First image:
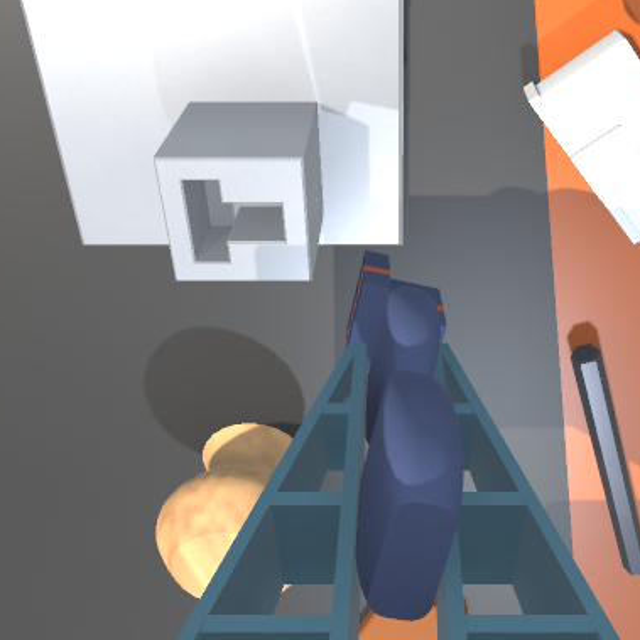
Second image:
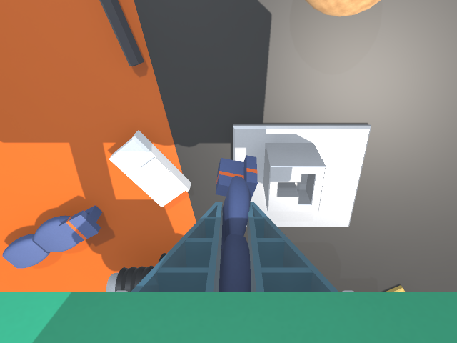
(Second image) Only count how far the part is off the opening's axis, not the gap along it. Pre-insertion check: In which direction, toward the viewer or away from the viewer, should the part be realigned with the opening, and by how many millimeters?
Away from the viewer, 18 mm
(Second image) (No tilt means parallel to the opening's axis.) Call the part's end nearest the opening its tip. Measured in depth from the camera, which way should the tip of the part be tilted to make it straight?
Away from the camera
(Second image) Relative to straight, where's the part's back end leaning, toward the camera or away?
It's leaning away from the camera.
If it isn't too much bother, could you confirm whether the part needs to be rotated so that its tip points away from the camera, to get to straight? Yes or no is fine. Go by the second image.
Yes
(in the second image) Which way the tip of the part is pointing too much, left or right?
It points too much to the right.
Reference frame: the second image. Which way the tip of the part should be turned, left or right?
It should be turned to the left.
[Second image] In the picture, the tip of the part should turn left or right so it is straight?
left
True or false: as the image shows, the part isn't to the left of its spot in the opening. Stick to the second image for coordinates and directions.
False
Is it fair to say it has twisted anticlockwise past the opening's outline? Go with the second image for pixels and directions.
No
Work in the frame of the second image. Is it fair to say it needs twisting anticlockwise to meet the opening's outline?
Yes
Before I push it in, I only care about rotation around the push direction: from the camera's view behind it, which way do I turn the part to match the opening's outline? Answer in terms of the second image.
Counterclockwise
